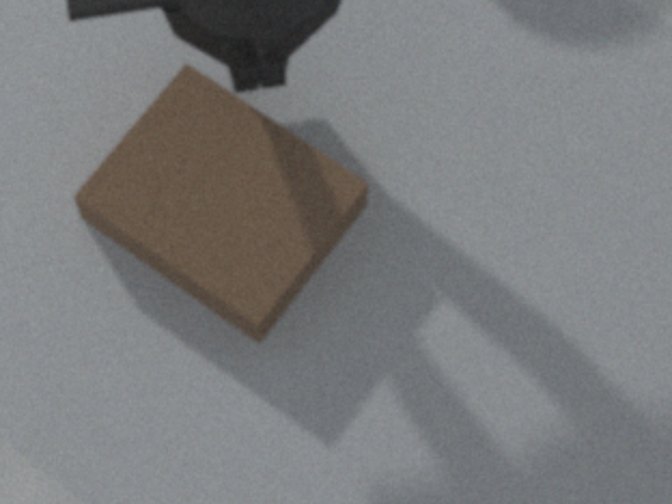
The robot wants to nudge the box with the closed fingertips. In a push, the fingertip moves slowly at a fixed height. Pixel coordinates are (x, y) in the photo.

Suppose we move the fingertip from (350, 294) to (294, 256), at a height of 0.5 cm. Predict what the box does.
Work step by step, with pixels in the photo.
In the photo, it goes mostly left.
The center of mass is at (222, 201). Projected to the push's height, it's at (223, 207).
The push's line passes through the center of mass.
Pushing left, through the center of mass, slides it with almost no turn.
Answer: It slides along with almost no turn.
